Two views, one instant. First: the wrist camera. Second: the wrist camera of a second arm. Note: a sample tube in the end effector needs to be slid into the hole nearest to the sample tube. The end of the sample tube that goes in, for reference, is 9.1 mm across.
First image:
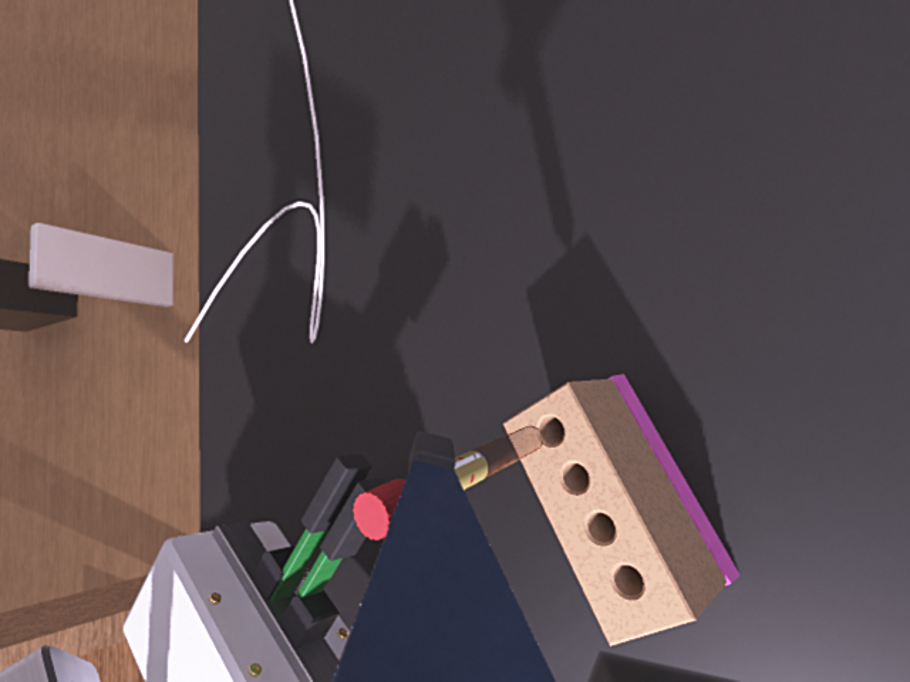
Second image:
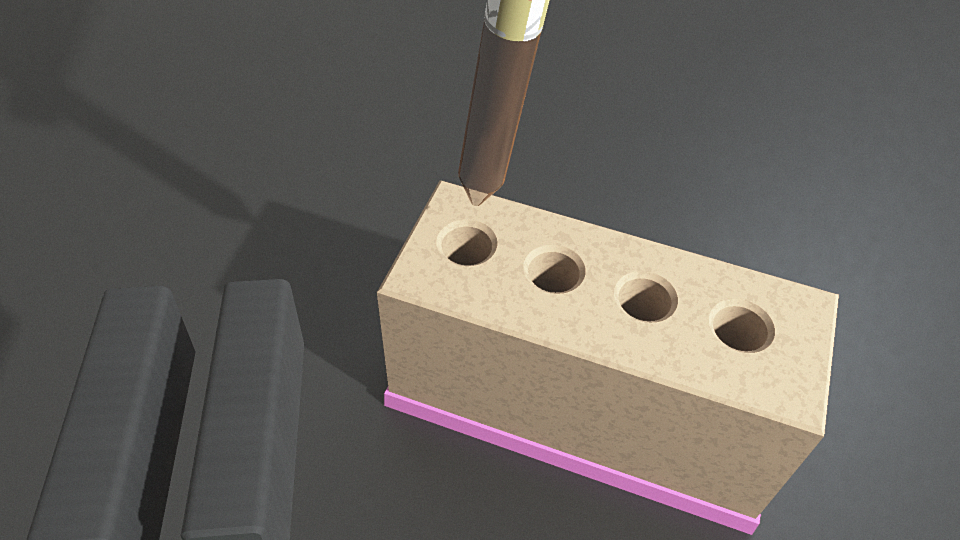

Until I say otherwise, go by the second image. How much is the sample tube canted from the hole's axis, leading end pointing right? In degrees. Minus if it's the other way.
-6.1

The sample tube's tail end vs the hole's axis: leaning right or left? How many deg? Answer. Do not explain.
6.1 degrees right

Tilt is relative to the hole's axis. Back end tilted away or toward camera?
toward

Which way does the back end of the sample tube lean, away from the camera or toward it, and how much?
Toward the camera, 3.5 degrees.

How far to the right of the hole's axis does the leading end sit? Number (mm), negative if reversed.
1.6

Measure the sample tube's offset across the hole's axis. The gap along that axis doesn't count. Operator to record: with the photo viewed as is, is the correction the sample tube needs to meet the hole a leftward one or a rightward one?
Leftward

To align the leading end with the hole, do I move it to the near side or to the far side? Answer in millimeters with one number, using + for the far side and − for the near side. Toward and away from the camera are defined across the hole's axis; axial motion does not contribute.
-1.8
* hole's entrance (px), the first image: (550, 430)
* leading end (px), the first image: (542, 433)
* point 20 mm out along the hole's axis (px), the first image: (522, 436)
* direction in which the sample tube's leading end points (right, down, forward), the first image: [0.59, -0.10, 0.80]
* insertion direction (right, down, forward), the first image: [0.63, 0.01, 0.78]
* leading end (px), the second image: (476, 201)
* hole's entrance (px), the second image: (466, 242)
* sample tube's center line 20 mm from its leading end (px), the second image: (490, 131)
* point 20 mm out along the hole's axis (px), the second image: (468, 174)
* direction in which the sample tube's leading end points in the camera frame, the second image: [-0.13, 0.56, 0.82]
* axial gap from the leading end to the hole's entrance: 10.6 mm
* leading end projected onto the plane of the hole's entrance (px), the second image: (474, 236)
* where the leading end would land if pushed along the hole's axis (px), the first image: (556, 430)

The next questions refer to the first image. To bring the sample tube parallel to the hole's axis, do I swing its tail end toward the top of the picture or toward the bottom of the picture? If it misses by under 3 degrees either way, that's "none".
up
